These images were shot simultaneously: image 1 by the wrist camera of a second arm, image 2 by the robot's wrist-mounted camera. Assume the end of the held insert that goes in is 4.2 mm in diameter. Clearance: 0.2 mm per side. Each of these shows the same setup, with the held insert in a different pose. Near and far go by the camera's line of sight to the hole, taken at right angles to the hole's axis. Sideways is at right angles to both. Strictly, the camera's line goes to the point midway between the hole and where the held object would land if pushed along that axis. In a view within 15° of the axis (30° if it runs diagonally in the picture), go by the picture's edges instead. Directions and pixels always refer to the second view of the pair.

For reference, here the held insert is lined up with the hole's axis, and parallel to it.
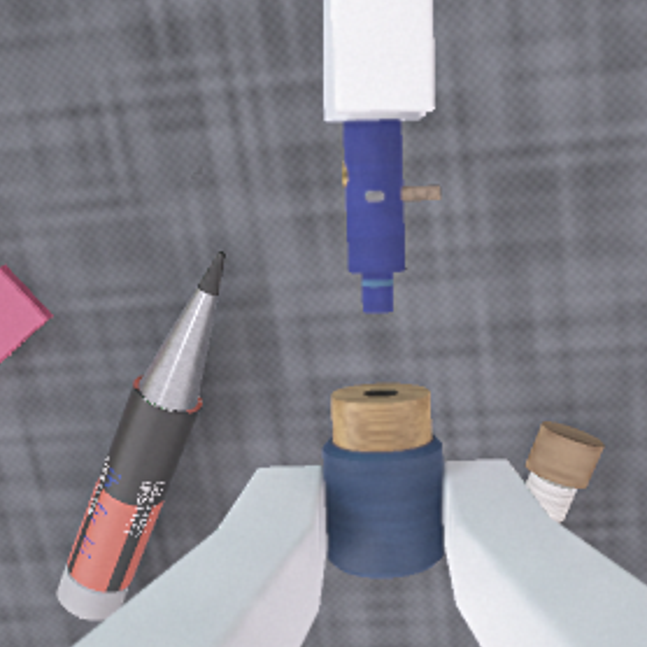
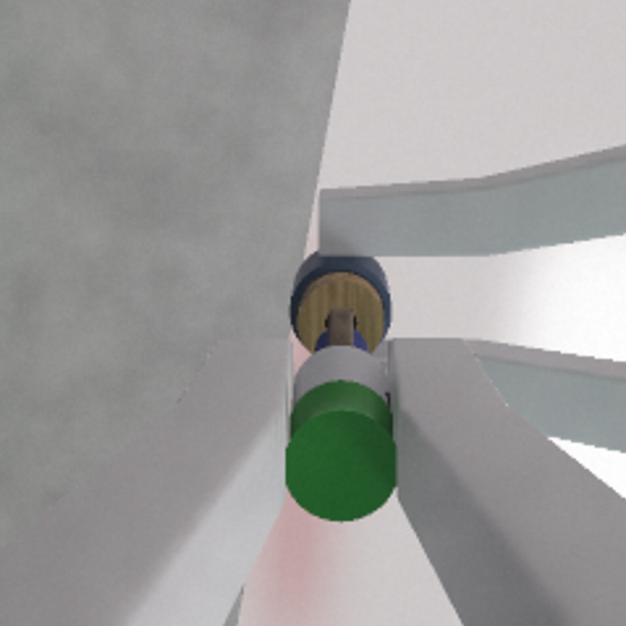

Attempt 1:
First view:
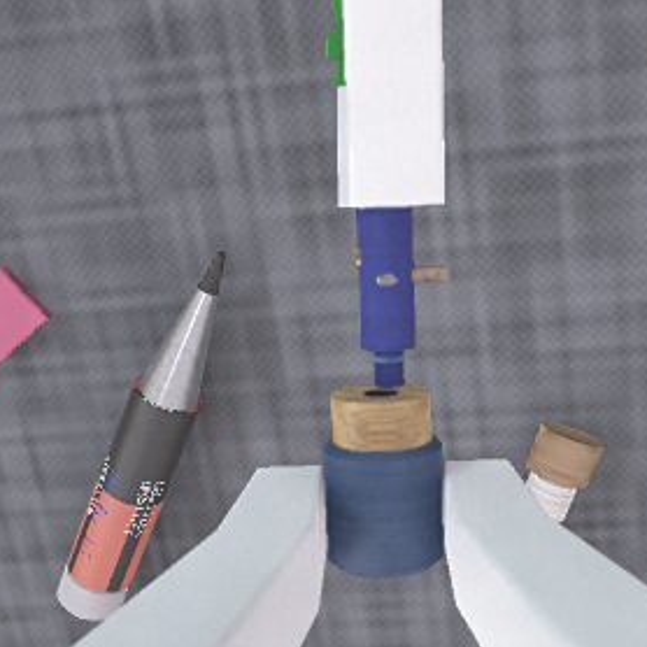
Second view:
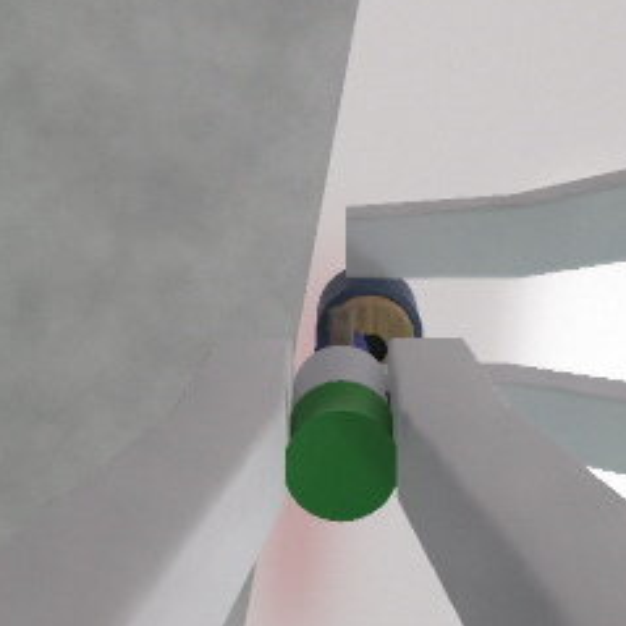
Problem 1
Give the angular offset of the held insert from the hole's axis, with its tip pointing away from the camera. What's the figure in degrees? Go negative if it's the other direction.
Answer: 0.0
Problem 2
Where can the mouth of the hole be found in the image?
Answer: (370,349)

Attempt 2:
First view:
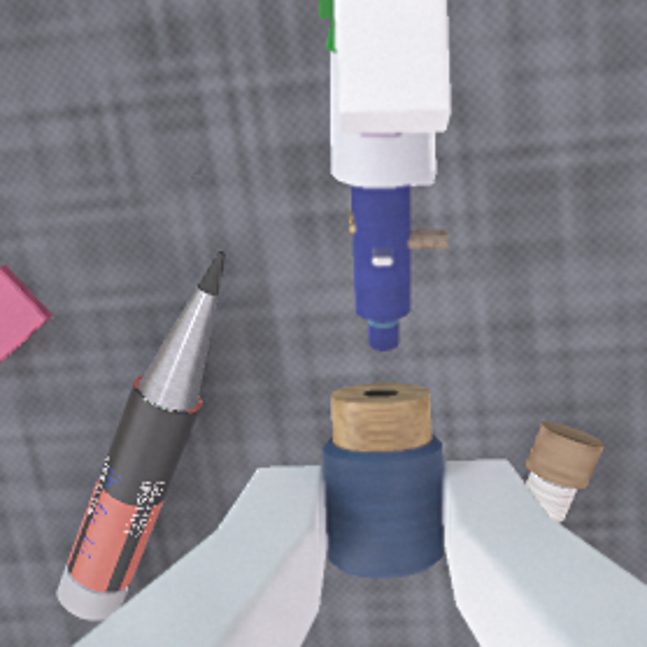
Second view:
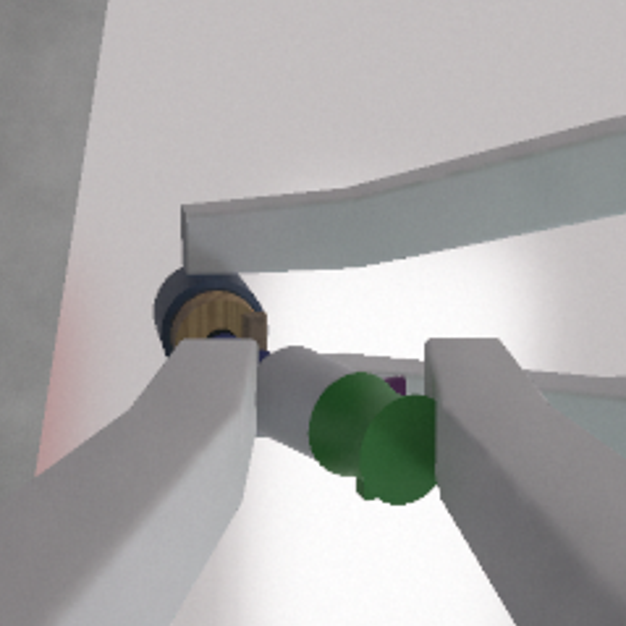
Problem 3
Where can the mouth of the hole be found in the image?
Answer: (221,344)

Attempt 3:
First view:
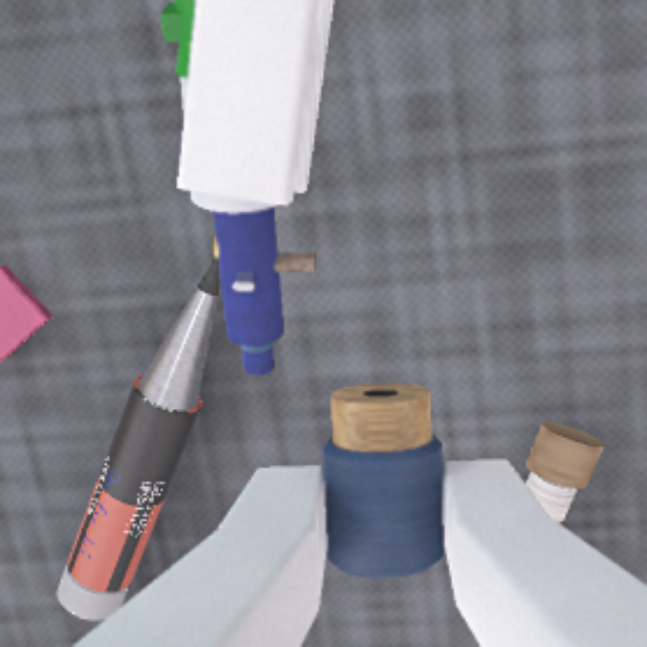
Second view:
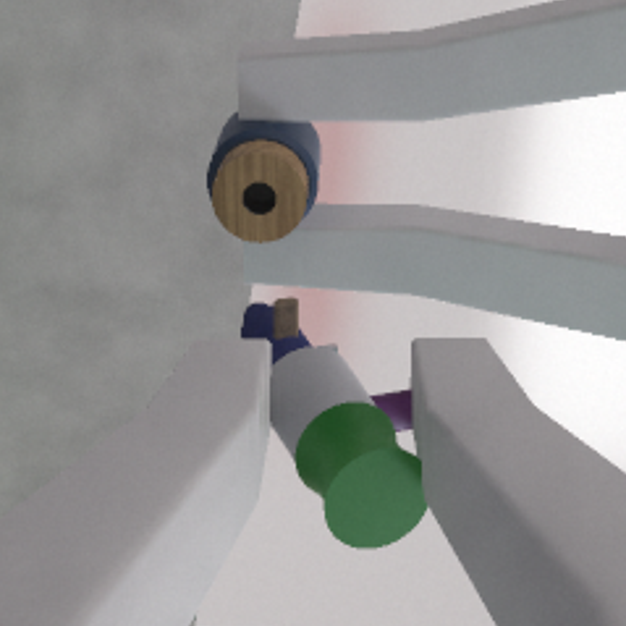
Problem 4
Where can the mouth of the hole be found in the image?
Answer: (259,198)

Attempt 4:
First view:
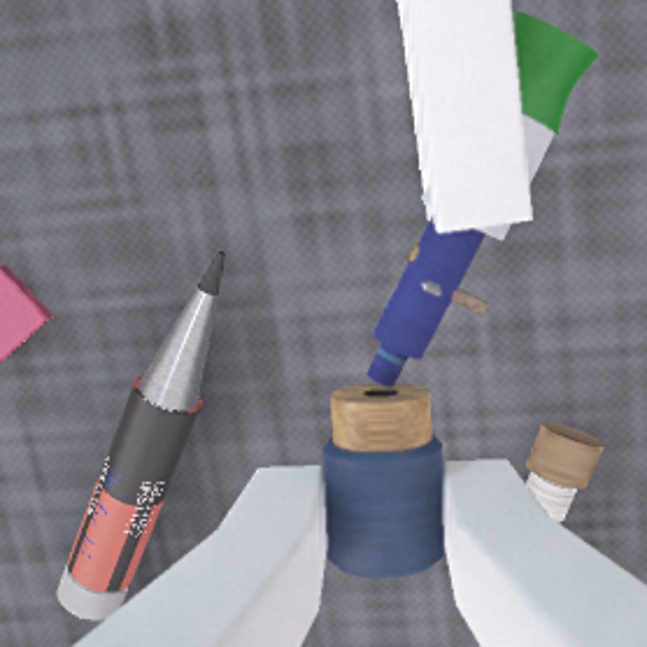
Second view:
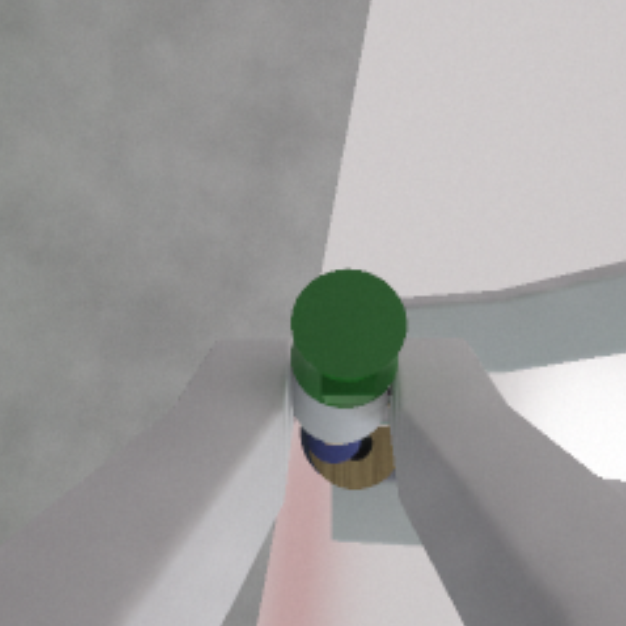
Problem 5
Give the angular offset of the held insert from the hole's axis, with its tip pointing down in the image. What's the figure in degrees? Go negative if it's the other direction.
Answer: +28.2
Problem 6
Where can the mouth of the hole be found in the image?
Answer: (355,444)
